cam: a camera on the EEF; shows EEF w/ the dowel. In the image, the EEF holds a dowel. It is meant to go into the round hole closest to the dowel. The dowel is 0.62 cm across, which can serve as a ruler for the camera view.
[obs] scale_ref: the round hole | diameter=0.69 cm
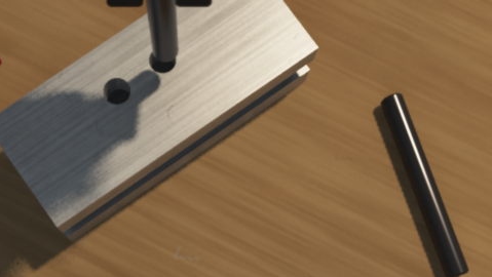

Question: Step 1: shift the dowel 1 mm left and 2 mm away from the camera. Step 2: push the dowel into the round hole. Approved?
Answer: Yes. It's already straight, so go ahead.
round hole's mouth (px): (162, 60)
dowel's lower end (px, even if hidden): (165, 50)
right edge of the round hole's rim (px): (176, 58)
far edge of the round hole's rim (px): (161, 47)
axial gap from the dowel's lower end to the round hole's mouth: 9 mm
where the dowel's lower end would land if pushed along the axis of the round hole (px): (167, 67)
